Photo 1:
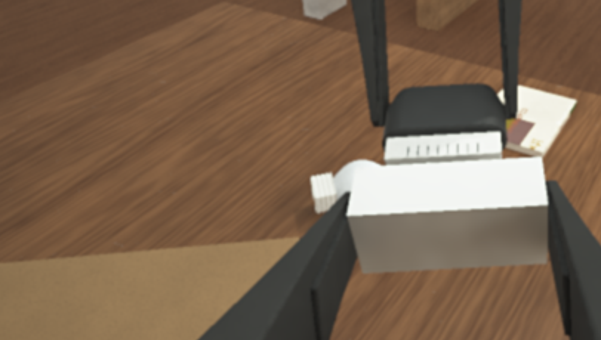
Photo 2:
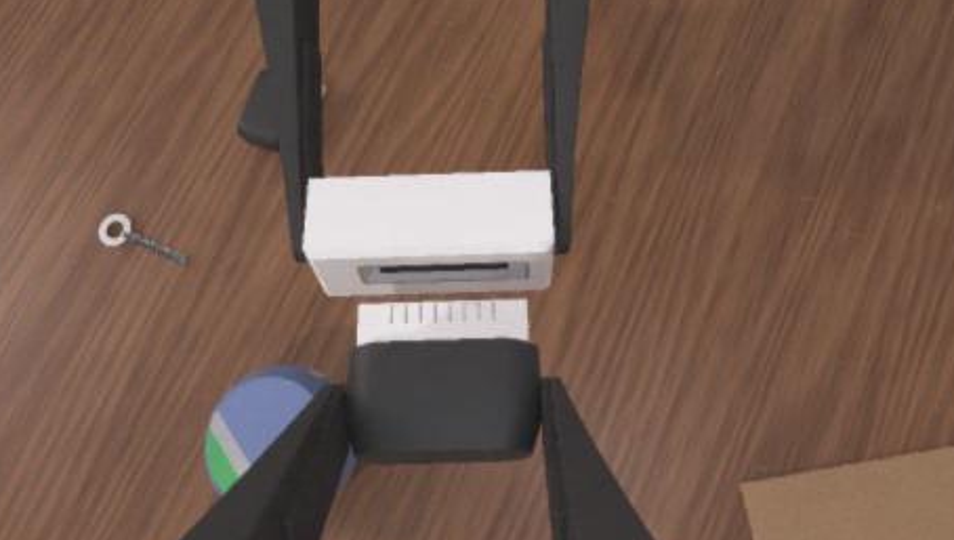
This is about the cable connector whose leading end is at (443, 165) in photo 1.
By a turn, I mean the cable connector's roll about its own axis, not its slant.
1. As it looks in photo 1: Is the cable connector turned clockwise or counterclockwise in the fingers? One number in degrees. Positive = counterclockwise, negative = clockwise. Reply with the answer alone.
0
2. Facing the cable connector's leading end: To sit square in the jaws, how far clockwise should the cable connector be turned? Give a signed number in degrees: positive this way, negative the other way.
0
